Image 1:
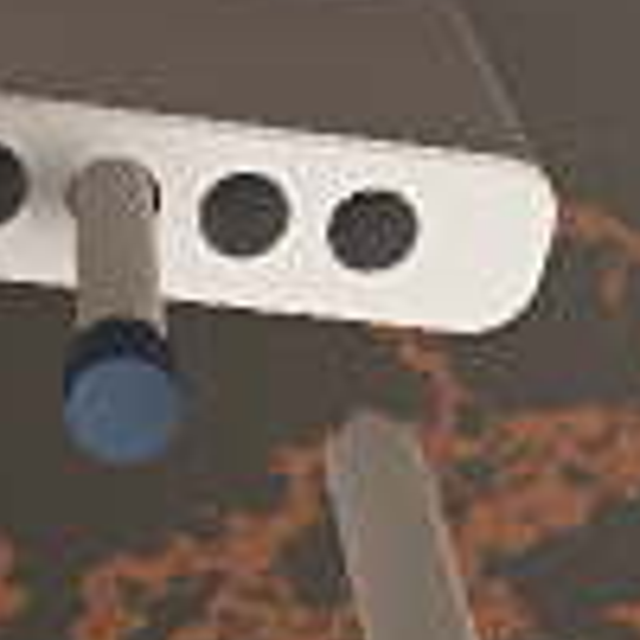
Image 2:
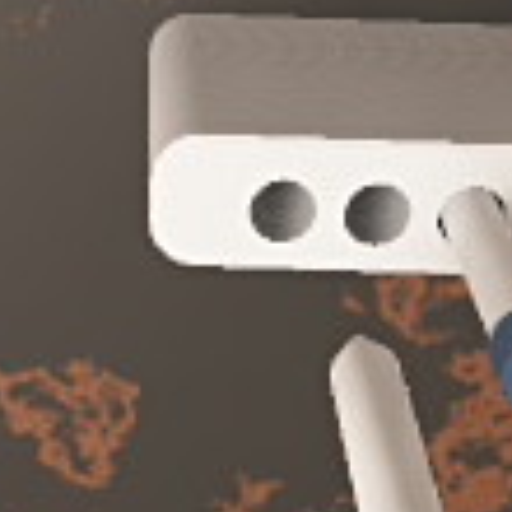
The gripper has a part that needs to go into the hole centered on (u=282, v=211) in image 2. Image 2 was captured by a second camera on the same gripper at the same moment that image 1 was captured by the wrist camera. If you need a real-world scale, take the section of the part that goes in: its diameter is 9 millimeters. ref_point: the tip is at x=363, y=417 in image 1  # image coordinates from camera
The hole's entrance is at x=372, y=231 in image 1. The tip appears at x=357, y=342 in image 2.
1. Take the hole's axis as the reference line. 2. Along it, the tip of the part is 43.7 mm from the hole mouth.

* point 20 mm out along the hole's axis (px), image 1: x=396, y=308
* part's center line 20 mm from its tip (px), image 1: x=391, y=527
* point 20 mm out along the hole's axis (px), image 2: x=293, y=267
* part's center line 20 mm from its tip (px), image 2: x=377, y=422
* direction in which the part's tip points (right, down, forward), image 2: [0.00, -0.56, 0.83]
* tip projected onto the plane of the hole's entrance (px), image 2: x=323, y=208
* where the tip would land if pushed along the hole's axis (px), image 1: x=316, y=231
